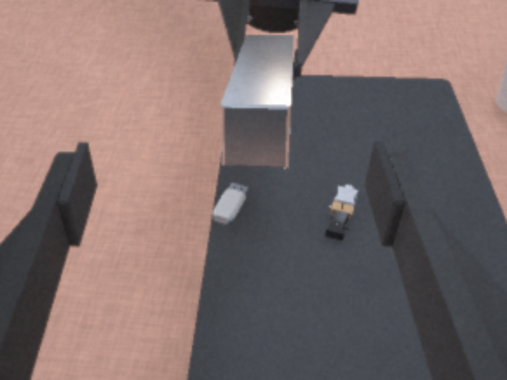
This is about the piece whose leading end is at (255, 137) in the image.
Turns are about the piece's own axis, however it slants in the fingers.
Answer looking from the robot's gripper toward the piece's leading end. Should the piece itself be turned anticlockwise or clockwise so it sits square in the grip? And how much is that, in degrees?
anticlockwise, 6 deg

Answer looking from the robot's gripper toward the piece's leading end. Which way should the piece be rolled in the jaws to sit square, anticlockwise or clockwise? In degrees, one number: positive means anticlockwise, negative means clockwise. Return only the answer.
+6

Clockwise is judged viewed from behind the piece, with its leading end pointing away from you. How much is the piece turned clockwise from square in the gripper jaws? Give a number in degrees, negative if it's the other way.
+6
